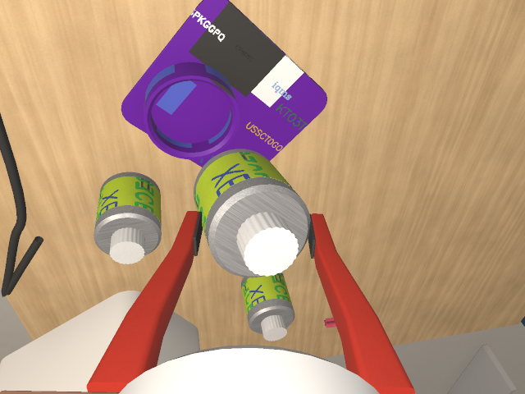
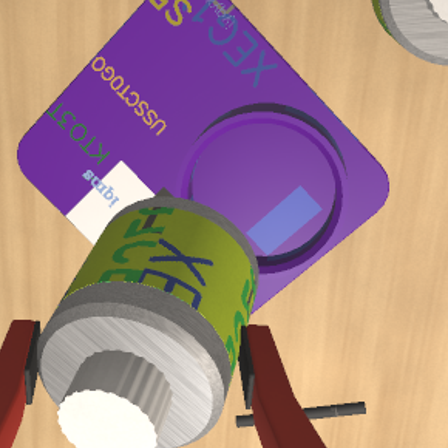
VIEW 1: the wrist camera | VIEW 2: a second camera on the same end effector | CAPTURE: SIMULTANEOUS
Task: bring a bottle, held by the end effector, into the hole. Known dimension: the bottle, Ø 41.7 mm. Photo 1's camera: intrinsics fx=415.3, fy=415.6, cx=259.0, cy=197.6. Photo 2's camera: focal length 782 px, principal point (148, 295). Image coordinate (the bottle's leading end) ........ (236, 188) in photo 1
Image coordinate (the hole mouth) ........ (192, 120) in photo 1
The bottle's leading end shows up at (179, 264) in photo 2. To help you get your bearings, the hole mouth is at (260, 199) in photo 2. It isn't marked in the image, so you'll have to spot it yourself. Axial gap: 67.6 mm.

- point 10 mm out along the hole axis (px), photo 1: (194, 129)
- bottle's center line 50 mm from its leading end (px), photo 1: (265, 241)
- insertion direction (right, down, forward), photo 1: [-0.19, -0.65, 0.74]
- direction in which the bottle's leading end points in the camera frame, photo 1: [-0.27, -0.42, 0.87]
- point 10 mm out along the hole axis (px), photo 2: (257, 207)
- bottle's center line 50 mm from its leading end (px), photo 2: (119, 400)
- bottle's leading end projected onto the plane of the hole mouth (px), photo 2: (211, 195)
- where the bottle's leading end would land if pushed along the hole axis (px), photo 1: (219, 118)
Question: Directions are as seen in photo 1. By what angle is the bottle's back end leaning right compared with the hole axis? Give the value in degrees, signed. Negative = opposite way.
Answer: 6
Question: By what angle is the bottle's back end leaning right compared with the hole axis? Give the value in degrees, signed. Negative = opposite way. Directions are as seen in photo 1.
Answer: 6
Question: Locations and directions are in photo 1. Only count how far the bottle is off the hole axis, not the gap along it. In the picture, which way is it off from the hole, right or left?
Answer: right
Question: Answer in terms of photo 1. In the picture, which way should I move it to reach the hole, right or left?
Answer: left
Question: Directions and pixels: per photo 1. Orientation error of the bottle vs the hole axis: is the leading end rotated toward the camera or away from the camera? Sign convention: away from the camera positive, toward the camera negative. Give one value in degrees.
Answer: 14
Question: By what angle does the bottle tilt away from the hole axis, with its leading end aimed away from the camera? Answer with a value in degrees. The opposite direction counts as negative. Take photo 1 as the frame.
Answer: 14
